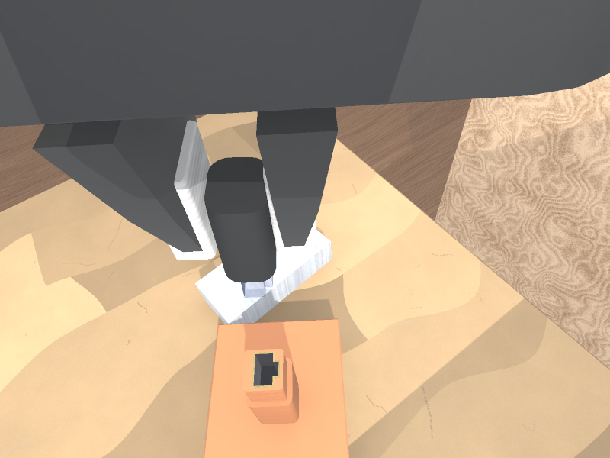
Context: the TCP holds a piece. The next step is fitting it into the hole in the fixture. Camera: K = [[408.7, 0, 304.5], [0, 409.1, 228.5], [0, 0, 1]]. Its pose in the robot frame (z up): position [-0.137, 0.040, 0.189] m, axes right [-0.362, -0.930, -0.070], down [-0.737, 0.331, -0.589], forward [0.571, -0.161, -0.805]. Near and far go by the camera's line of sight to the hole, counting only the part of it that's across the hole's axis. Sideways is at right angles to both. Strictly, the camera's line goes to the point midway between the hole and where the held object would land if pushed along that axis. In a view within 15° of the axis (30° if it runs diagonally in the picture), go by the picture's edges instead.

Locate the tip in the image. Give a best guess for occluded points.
(255, 281)

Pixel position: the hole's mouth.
(263, 369)

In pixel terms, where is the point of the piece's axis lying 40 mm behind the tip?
(241, 203)

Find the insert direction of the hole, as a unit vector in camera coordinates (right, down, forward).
[0.07, 0.59, 0.80]

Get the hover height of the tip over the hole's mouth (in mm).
41.6 mm

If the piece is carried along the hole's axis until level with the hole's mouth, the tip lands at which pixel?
(273, 331)

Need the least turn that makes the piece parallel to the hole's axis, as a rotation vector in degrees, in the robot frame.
[-4, 3, 0]

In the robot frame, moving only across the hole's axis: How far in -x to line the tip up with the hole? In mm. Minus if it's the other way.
+13.0

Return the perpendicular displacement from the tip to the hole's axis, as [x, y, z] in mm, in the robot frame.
[-13.0, 8.2, 0.0]

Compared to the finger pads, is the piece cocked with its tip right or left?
Left

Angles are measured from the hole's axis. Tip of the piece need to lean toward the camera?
Yes

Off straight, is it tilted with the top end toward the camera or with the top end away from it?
Top toward

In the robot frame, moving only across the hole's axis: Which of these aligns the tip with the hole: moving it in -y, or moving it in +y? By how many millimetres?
+y, 8.2 mm

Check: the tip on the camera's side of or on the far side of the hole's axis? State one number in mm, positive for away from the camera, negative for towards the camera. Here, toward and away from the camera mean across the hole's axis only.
+12.6

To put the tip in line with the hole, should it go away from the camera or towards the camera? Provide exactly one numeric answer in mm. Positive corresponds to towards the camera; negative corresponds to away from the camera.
+12.6

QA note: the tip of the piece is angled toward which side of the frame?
Left

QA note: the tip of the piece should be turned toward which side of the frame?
Right

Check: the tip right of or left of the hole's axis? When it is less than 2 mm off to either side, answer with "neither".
Right

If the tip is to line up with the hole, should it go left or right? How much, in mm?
Left, 8.9 mm

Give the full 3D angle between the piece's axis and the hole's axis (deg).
5°

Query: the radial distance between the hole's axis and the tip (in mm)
15.4 mm
